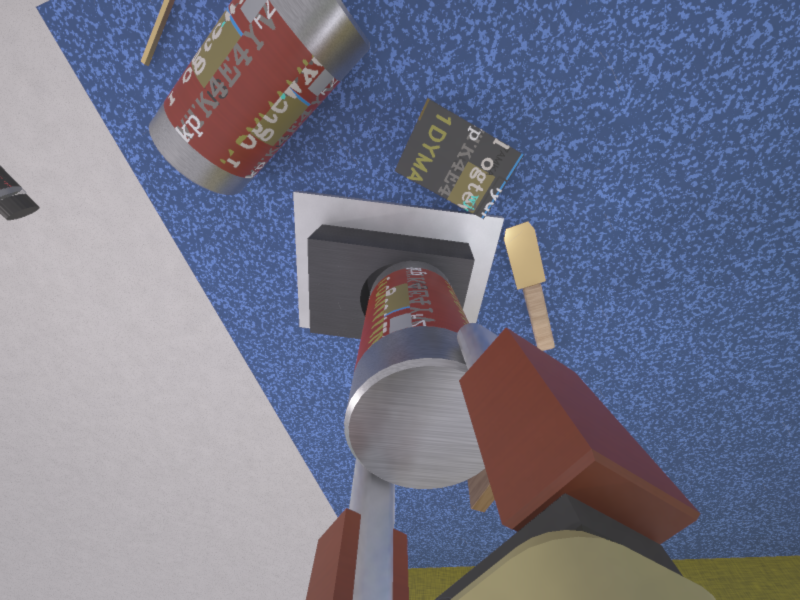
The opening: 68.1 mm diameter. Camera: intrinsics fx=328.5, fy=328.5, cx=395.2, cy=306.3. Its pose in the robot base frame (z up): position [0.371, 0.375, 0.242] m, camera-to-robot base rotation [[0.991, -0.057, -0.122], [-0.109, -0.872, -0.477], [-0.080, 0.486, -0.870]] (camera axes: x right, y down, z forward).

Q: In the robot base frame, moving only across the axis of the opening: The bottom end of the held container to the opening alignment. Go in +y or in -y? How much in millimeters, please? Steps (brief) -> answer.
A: Move right ≈ -7.2 mm, along [0.98, -0.19, 0.00]
Move away from the camera ≈ 5.9 mm, along [-0.19, -0.98, 0.00]
y: -7.2 × -0.19 + 5.9 × -0.98 = -4.4 mm
Answer: 4.4 mm -y
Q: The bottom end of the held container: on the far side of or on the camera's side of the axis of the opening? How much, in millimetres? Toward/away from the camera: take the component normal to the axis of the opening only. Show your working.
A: Leading end at (411, 300), opening at (402, 302)
Gap along the axis ≈ 6.1 mm
Pushed straight in, it lands at (411, 297)
Its miss has a component of 6.5 px towards the camera
Scale that way ≈ 1.11 px/mm
Offset = 6.5 / 1.11 = 5.9 mm
Answer: 5.9 mm to the camera's side
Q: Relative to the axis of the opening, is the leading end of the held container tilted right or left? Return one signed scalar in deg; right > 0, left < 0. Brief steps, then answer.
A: Leading end at (411, 300)
50 mm back along its center line: (414, 329)
If it were straight, that would be at (408, 337)
The difference has a component of 5.5 px right
At about 1.57 px/mm, that's 5.5 / 1.57 = 3.5 mm
Its tail end leans asin(3.5 / 50) = 4° that way, so its leading end points left
Answer: -4
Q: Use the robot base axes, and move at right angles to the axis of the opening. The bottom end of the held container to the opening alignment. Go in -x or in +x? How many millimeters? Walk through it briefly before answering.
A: Move right ≈ -7.2 mm, along [0.98, -0.19, 0.00]
Move away from the camera ≈ 5.9 mm, along [-0.19, -0.98, 0.00]
x: -7.2 × 0.98 + 5.9 × -0.19 = -8.2 mm
Answer: 8.2 mm -x
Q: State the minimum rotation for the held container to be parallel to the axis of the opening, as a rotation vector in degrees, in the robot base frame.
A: [6, -5, 0]
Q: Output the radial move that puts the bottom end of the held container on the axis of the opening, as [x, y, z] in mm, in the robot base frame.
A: [-8.2, -4.4, 0.0]
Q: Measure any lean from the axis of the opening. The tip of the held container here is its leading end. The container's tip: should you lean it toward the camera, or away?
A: toward
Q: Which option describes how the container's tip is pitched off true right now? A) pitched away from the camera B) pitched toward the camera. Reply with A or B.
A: A
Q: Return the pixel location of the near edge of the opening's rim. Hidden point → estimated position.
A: (405, 263)
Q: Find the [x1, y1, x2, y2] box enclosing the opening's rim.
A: [360, 262, 444, 337]
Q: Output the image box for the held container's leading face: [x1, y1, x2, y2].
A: [372, 262, 450, 335]
